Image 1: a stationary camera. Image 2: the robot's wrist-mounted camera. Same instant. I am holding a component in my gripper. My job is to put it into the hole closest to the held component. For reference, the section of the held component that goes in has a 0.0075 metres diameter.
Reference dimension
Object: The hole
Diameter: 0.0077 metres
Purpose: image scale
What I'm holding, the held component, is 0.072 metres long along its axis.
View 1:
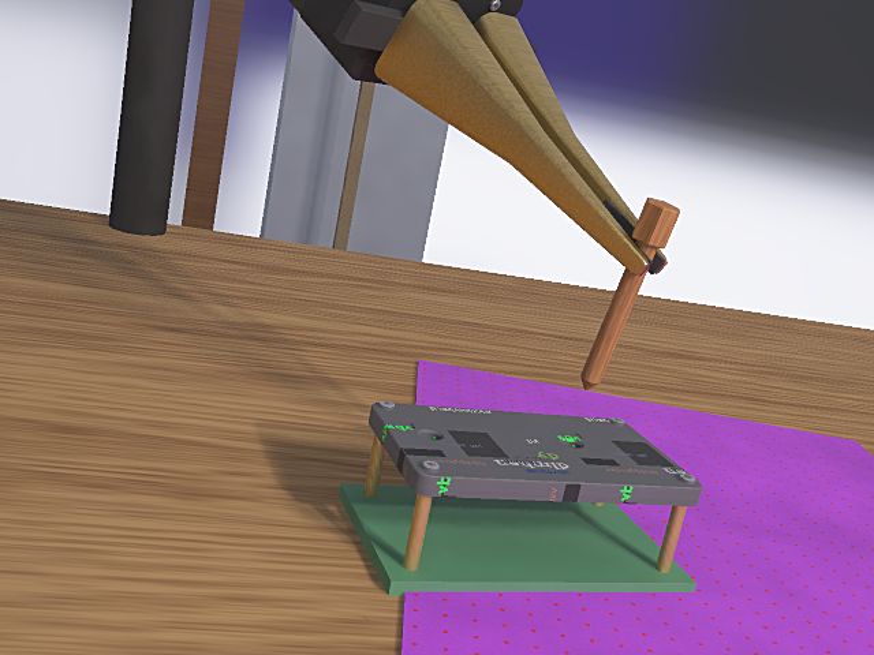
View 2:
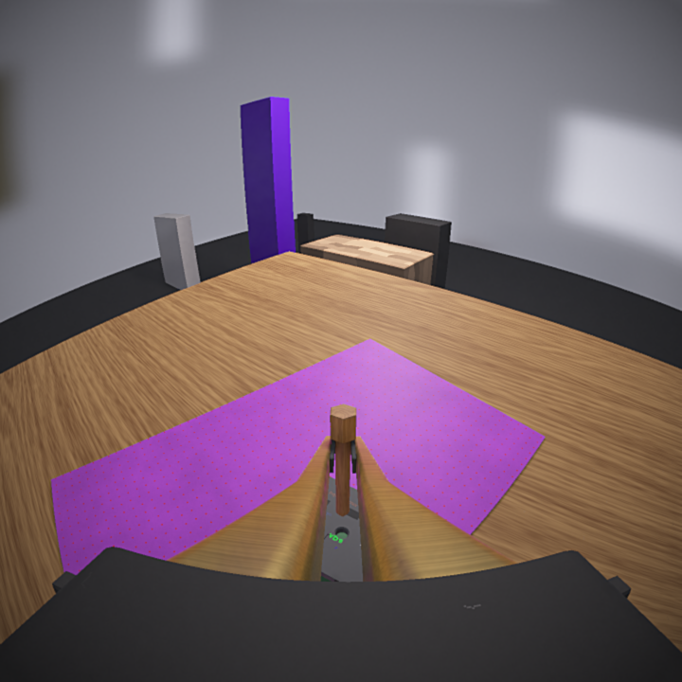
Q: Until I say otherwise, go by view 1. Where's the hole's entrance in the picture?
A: [571, 443]
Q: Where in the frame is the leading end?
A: [585, 389]
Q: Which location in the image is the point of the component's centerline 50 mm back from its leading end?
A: [638, 263]
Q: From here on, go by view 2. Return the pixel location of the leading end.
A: [342, 515]
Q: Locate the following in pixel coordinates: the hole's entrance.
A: [341, 533]
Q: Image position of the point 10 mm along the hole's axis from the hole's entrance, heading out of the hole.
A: [341, 525]
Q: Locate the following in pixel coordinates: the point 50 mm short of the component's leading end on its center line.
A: [343, 449]
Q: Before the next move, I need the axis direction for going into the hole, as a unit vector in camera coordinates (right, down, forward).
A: [0.01, 0.87, 0.49]
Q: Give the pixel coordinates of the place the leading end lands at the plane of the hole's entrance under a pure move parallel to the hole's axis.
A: [342, 532]
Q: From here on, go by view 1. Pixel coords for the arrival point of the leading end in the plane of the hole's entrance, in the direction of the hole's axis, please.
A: [572, 443]
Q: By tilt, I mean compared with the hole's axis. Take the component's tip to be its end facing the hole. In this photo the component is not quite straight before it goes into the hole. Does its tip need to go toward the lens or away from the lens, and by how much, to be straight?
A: Toward the lens, 5°
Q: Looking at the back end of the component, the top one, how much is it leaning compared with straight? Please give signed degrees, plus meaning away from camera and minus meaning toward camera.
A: -5°
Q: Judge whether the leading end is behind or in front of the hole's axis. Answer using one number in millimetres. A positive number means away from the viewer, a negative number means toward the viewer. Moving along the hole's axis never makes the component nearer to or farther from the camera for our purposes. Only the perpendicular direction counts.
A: -0.7
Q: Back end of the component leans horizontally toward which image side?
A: Right
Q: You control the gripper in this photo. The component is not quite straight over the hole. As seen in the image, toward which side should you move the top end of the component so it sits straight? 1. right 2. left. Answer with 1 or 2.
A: 2
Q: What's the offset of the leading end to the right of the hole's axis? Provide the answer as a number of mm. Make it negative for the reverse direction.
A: +0.2
